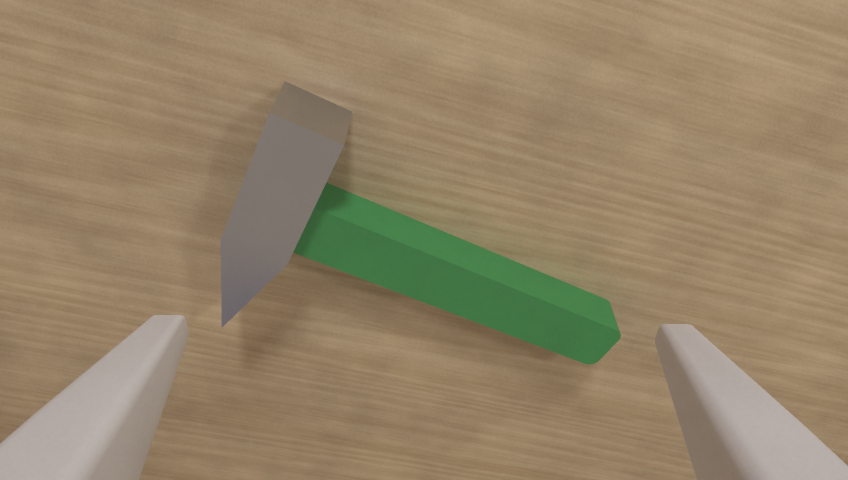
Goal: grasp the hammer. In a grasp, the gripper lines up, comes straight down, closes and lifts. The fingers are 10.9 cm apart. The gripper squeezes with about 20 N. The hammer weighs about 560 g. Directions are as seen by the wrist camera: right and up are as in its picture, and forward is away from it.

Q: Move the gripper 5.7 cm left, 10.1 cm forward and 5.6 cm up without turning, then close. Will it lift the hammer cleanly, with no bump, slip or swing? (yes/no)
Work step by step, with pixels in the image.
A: Open fingertips: (137, 147) and (415, 152)
Their height above the table: 0.9 cm
Way in: clear.
The fingers overlap it by 1.9 cm from their tips.
Width at the pads: 3.2 cm
Once gripped, the pads press on it about 15° from head-on.
Weight: about 560 g
Center of mass: (293, 208), 2.4 cm horizontally from the middle of where it's gripped
That's more twist than the pads can resist.
Answer: no
